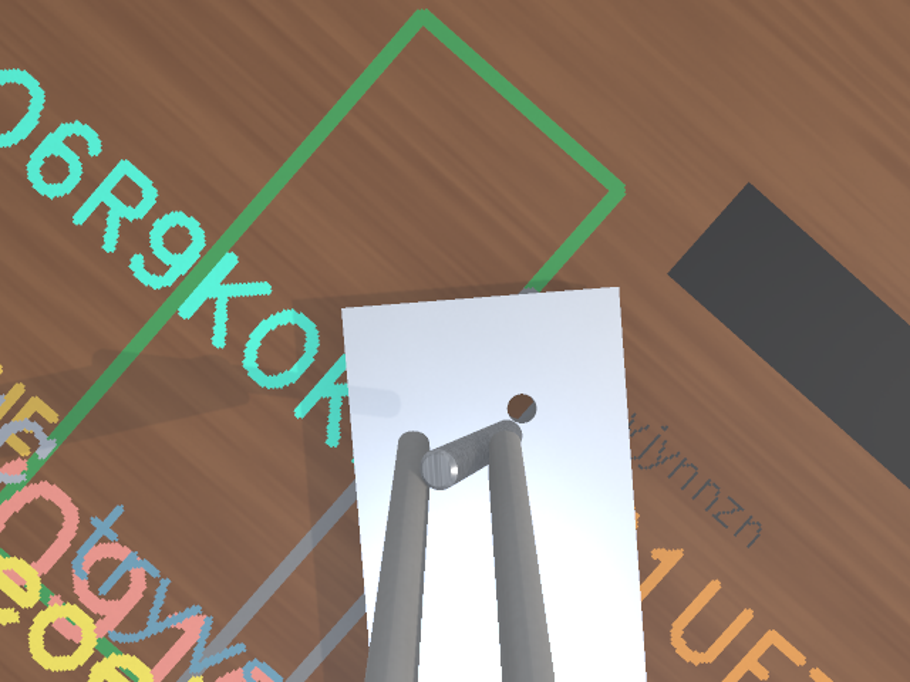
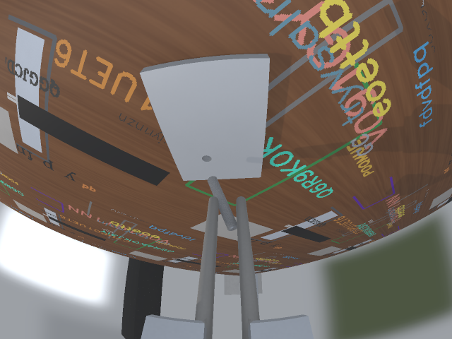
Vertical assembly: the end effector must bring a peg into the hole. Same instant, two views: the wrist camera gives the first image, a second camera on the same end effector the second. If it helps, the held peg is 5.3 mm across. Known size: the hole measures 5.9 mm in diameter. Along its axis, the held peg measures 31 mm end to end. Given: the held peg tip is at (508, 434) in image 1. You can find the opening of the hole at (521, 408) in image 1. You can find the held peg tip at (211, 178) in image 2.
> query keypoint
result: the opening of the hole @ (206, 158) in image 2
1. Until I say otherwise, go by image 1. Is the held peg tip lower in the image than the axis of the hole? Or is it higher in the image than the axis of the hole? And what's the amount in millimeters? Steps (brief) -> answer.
Leading end at (508, 434), hole at (521, 408)
Gap along the axis ≈ 16.2 mm
Pushed straight in, it lands at (502, 420)
Its miss has a component of 11.8 px down in the image
Scale that way ≈ 5.03 px/mm
Offset = 11.8 / 5.03 = 2.3 mm
Answer: lower, 2.3 mm
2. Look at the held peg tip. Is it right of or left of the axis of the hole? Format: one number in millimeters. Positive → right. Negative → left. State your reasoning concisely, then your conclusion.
Leading end at (508, 434), hole at (521, 408)
Gap along the axis ≈ 16.2 mm
Pushed straight in, it lands at (502, 420)
Its miss has a component of 19.7 px left
Scale that way ≈ 5.05 px/mm
Offset = 19.7 / 5.05 = 3.9 mm
Answer: -3.9
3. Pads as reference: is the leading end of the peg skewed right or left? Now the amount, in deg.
right, 22 degrees
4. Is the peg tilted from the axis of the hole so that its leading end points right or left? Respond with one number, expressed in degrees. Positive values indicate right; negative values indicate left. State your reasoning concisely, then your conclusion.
Leading end at (508, 434)
30 mm back along its center line: (439, 469)
If it were straight, that would be at (526, 476)
The difference has a component of 87.0 px left
At about 7.84 px/mm, that's 87.0 / 7.84 = 11.1 mm
Its back end leans asin(11.1 / 30) = 22° that way, so its leading end points right
Answer: 22
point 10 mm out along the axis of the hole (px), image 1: (527, 415)
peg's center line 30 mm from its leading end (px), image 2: (232, 227)
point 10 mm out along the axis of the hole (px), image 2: (205, 171)
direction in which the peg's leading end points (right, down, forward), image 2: [-0.37, -0.75, 0.55]
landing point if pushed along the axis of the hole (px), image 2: (212, 156)
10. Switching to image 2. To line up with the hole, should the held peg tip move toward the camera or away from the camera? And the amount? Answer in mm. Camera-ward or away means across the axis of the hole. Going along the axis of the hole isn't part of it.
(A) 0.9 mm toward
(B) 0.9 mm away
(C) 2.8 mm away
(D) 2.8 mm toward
C
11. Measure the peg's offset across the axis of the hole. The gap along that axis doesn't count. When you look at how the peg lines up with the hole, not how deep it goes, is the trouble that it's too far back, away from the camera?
No
